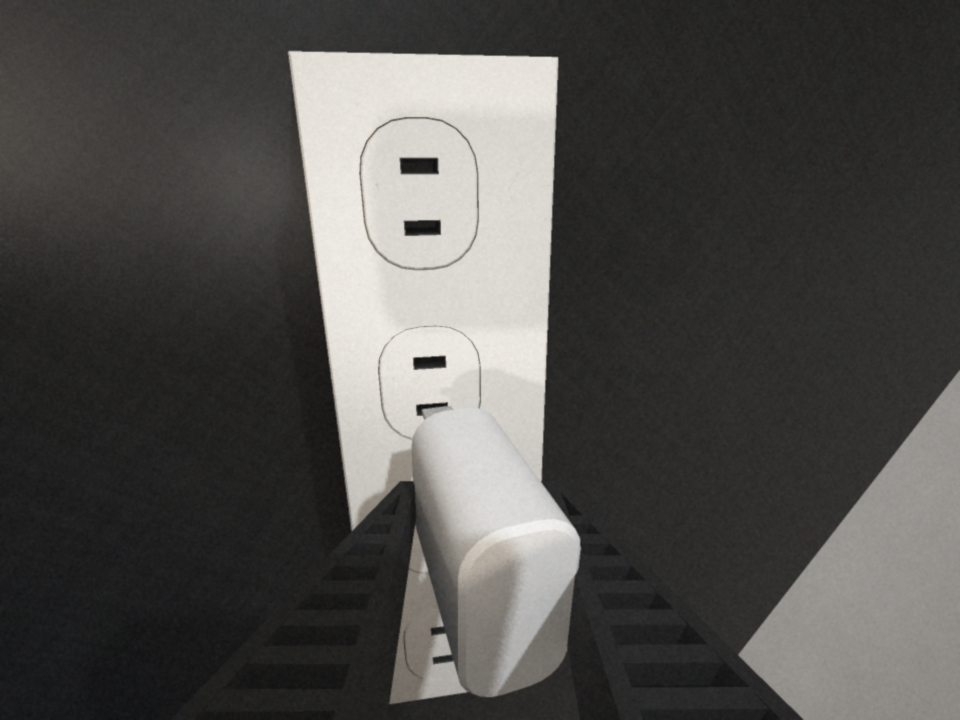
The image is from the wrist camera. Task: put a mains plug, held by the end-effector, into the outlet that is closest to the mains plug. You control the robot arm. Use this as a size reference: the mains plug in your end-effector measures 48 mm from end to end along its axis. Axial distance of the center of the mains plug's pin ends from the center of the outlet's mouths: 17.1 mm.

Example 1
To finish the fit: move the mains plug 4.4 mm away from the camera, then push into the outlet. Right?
Not yet. That move goes the wrong way. Tilt the mains plug's rear end 9° left, pivoting on its tip. Shift the mains plug 4.4 mm towards the camera. Then slide it straight in.
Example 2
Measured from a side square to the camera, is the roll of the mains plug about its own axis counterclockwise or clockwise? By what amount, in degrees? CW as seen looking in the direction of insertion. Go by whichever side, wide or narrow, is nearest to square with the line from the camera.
clockwise, 20°
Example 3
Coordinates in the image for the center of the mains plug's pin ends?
[436, 435]
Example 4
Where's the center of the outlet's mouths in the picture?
[431, 386]
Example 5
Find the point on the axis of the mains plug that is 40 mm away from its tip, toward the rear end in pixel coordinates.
[498, 570]
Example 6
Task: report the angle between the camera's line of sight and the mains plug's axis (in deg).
33°
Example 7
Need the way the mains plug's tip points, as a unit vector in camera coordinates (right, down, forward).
[-0.31, -0.35, 0.88]
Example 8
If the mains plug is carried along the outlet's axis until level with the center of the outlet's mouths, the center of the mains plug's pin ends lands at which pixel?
[432, 402]
